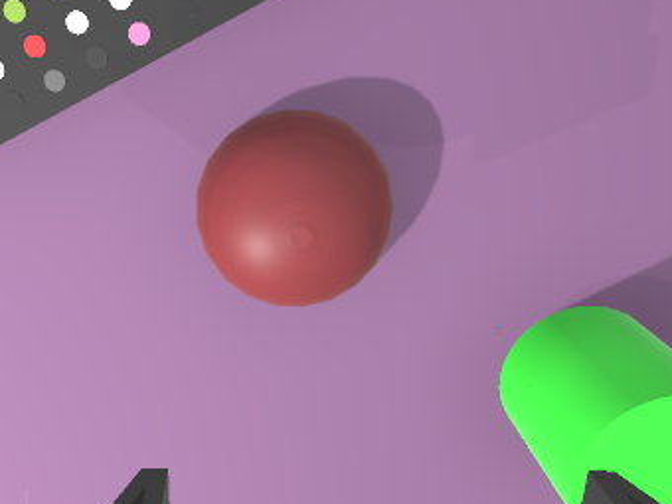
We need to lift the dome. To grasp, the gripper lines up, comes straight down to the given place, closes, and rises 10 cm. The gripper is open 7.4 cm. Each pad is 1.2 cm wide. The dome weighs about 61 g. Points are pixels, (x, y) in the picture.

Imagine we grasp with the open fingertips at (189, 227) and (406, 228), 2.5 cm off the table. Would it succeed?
No.
